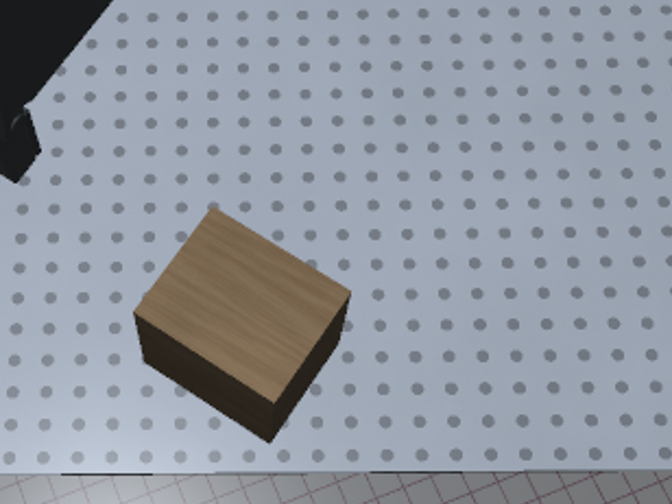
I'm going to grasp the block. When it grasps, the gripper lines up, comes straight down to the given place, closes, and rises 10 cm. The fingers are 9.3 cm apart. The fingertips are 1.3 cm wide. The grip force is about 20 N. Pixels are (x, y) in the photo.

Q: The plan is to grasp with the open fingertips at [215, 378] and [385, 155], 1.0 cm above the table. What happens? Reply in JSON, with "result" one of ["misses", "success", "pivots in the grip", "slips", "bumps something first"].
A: {"result": "bumps something first"}
